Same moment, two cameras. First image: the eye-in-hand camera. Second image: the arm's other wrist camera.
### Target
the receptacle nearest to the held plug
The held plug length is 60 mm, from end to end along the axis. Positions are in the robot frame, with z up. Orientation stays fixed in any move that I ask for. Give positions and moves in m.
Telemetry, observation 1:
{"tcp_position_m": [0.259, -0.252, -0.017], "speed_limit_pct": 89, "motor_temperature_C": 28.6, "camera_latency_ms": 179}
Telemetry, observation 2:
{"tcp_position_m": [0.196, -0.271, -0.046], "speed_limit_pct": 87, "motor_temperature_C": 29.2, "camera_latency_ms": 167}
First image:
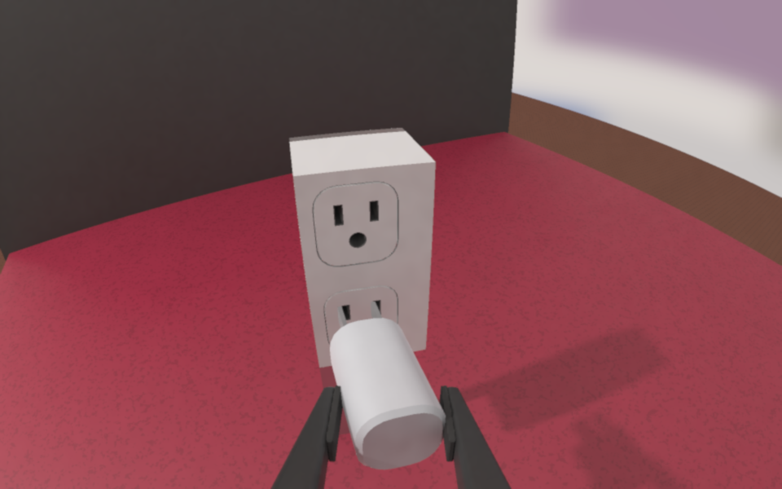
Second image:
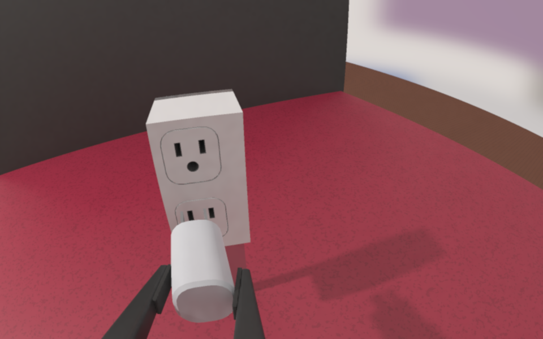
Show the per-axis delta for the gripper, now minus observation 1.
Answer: [-0.063, -0.019, -0.029]
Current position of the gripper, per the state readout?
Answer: [0.196, -0.271, -0.046]
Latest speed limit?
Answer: 87%
